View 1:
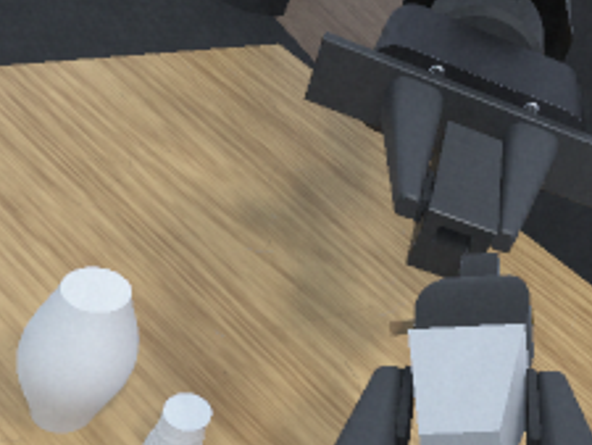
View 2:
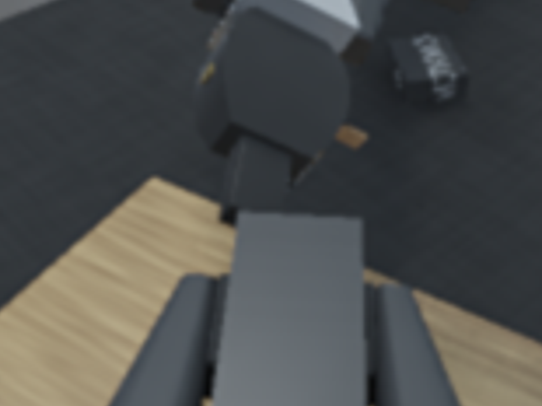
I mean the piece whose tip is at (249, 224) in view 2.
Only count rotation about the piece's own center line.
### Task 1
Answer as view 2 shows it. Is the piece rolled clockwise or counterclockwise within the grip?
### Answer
Clockwise

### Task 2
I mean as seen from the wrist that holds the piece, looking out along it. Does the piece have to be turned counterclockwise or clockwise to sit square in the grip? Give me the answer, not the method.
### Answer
Clockwise

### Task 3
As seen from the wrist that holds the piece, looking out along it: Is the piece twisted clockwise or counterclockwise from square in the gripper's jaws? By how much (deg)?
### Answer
7 deg counterclockwise
